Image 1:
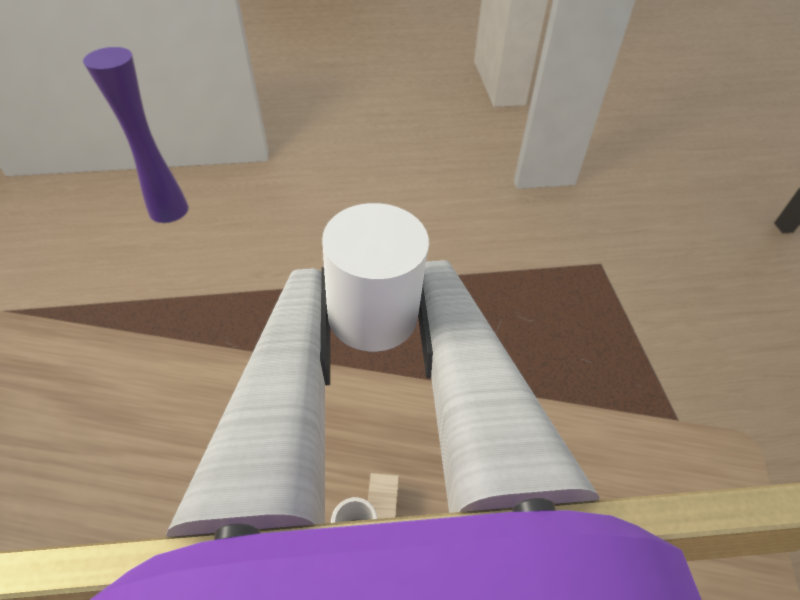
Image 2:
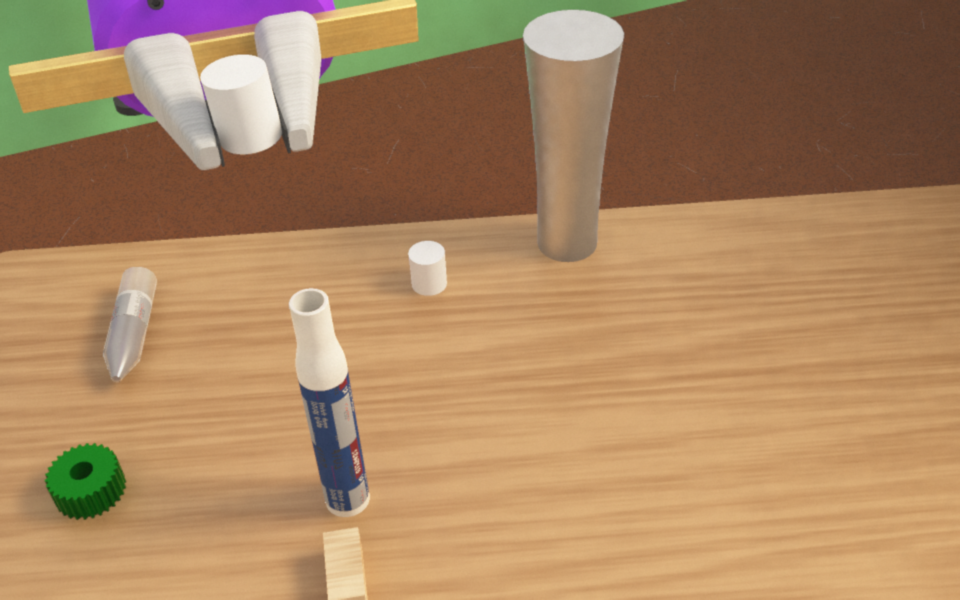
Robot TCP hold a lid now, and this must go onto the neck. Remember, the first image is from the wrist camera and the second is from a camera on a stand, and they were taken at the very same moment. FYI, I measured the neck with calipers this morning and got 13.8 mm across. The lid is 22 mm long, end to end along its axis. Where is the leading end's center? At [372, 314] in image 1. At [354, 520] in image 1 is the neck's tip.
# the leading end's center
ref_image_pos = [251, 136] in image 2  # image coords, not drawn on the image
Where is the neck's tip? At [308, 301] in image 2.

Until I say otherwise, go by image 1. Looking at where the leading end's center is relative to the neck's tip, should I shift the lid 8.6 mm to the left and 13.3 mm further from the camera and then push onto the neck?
Not yet. That move goes the wrong way. Swing the lid's upper end 2° to the left, pivoting on its leading end. Move the lid 8.6 mm to the left and 13.3 mm nearer to the camera. Then push it straight on.
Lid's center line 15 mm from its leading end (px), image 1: [374, 264]
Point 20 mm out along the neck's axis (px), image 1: [350, 495]
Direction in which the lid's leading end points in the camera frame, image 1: [-0.06, 0.63, 0.78]
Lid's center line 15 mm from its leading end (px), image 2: [238, 92]
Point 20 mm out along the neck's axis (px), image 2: [299, 258]
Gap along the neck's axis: 80.8 mm
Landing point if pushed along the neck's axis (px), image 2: [293, 332]
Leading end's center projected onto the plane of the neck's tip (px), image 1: [378, 473]
